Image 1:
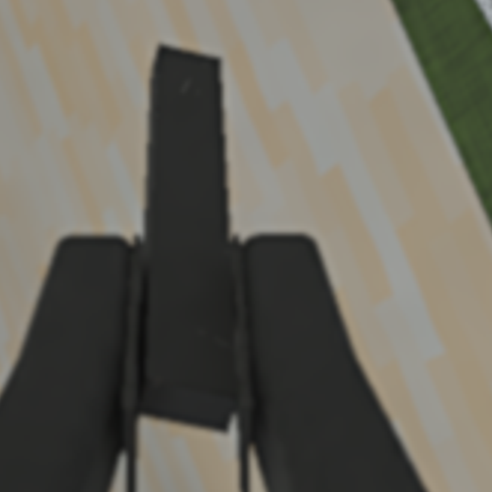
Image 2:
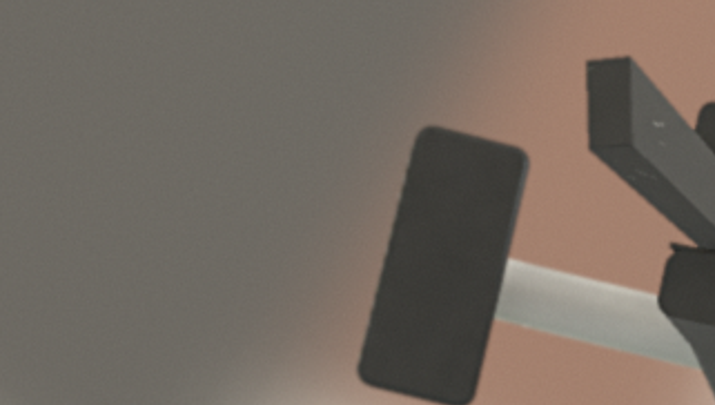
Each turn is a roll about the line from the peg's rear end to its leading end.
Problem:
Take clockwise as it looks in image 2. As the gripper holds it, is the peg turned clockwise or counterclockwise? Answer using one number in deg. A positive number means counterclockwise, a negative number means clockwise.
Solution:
15
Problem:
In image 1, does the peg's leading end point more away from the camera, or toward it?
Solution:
away
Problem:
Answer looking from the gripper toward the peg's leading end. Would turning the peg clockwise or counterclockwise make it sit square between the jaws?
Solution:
counterclockwise
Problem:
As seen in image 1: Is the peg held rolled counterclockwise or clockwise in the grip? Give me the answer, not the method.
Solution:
clockwise
